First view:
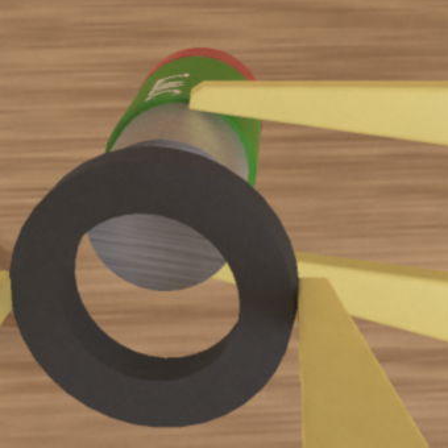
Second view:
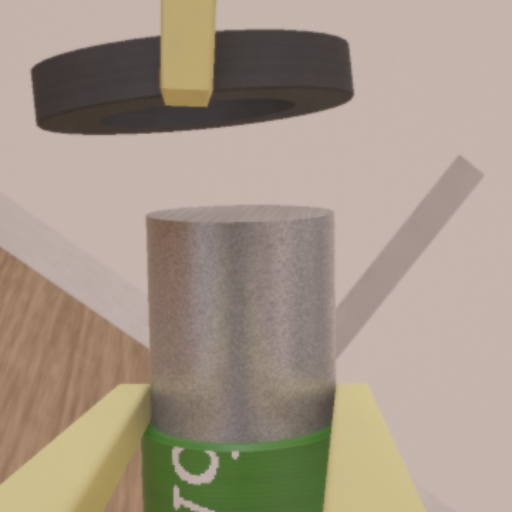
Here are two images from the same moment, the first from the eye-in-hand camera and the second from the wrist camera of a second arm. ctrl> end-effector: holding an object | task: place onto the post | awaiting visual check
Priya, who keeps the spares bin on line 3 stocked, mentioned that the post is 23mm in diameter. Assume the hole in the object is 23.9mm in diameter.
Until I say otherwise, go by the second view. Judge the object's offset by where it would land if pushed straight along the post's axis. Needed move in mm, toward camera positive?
-1 mm

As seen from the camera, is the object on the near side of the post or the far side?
near

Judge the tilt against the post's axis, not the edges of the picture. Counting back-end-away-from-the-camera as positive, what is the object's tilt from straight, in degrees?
7.0 degrees

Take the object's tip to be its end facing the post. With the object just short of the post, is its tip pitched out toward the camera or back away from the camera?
Out toward the camera

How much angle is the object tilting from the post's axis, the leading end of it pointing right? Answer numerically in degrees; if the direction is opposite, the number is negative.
4.8

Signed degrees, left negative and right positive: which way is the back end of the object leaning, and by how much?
-4.8°

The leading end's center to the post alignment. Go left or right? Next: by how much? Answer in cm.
Right, 0.5 cm

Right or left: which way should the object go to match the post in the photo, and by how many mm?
Right, 5 mm

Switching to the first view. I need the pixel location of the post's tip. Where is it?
(163, 216)

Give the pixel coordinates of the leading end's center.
(160, 278)

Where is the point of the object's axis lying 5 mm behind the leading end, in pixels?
(151, 294)

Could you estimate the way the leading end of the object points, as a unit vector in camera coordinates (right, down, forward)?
[0.16, -0.29, 0.94]

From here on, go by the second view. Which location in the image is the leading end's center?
(197, 114)

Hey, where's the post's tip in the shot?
(240, 212)

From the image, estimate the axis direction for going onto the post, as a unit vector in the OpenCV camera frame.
[0.01, 0.99, 0.12]

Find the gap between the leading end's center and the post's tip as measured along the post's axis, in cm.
1.2 cm

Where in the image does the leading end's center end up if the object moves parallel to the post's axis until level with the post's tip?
(200, 214)

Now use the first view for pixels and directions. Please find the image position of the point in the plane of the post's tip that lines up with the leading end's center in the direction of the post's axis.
(169, 249)

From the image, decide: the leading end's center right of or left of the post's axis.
Right

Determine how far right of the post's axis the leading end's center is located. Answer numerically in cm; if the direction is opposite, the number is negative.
0.2
